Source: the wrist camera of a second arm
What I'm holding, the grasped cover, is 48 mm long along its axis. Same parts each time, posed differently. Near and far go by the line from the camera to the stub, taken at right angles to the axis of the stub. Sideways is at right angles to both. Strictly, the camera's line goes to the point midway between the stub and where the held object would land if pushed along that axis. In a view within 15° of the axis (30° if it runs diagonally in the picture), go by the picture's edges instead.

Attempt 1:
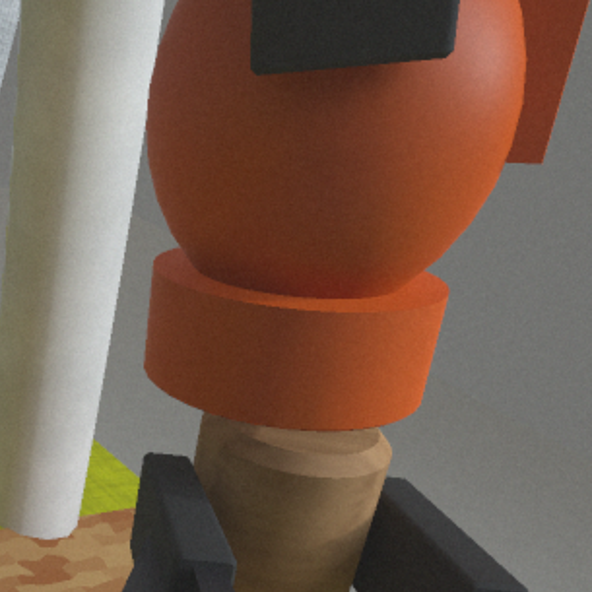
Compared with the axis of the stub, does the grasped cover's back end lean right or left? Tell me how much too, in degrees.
Left, 3°
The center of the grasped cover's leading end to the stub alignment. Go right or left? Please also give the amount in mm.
Right, 3.7 mm
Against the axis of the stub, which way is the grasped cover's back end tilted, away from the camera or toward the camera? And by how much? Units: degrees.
0°
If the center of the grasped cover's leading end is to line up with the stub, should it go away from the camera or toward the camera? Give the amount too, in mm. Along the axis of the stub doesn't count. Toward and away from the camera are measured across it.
Away, 2.1 mm
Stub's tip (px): (298, 418)
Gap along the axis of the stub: 5.9 mm

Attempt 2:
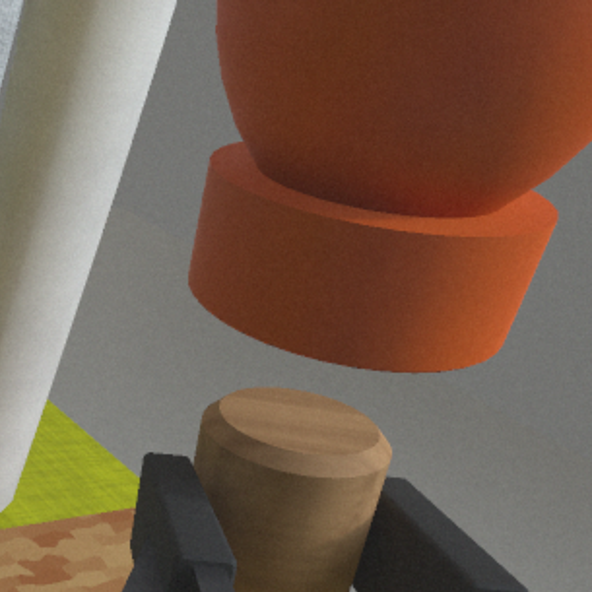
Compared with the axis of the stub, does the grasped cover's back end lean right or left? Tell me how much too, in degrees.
Right, 2°
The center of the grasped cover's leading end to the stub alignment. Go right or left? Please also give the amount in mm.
Left, 1.3 mm
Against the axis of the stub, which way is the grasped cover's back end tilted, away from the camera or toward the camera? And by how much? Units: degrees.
Toward, 6°
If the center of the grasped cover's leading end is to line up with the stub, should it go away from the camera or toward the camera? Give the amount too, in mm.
Away, 8.3 mm
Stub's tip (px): (298, 418)
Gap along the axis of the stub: 18.3 mm

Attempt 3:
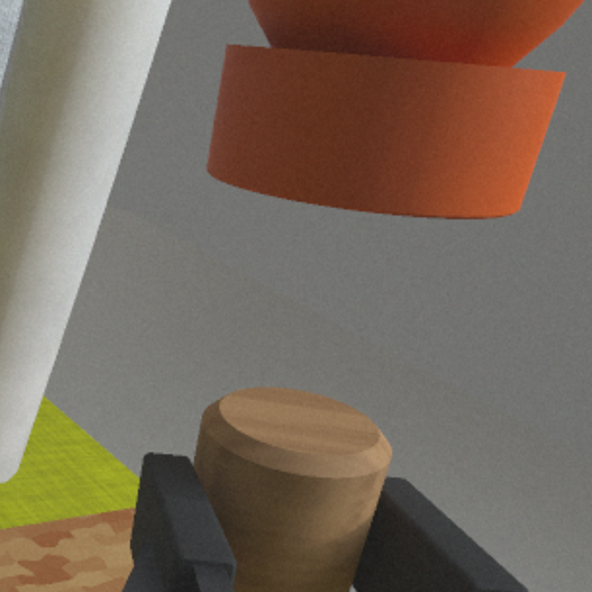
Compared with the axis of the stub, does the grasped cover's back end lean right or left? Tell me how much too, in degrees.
0°
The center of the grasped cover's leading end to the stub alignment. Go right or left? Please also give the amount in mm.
0.0 mm
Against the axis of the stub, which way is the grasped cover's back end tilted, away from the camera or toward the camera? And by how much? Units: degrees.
0°
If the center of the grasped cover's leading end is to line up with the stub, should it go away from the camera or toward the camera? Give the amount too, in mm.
0.0 mm
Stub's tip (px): (298, 418)
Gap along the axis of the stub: 29.4 mm

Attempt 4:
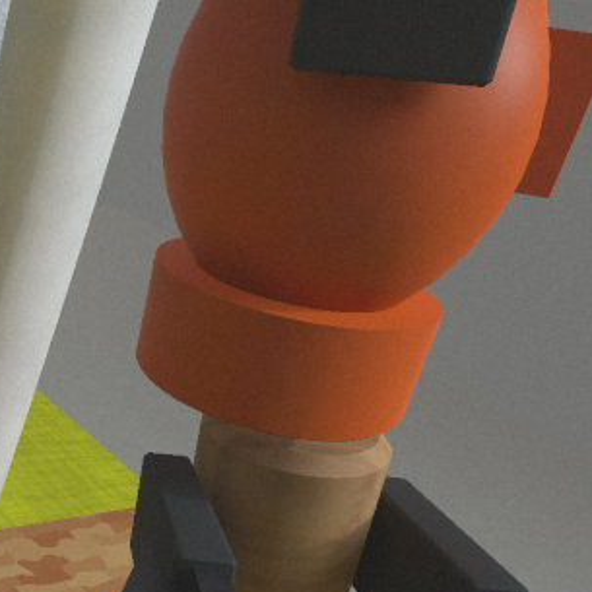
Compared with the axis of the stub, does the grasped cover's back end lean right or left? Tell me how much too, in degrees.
Right, 4°
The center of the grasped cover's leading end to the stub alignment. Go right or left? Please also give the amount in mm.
Right, 5.1 mm
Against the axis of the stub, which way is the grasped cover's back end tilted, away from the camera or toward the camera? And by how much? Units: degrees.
Toward, 1°
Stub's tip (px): (298, 418)
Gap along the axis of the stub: 5.4 mm

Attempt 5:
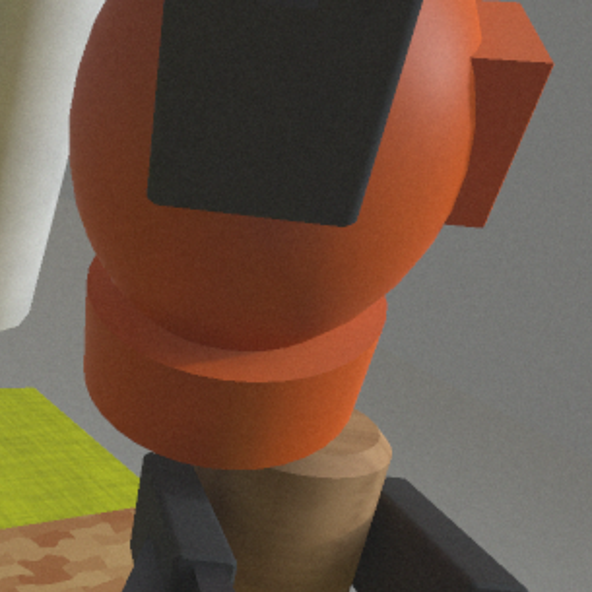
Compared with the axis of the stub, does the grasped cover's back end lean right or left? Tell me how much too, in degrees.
Right, 1°
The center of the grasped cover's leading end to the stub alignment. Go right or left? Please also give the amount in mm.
Right, 11.2 mm
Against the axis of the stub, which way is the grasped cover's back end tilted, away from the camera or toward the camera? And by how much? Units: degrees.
Toward, 19°
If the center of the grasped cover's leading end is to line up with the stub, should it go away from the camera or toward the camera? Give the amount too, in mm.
Away, 3.9 mm
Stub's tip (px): (298, 418)
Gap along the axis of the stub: 5.6 mm
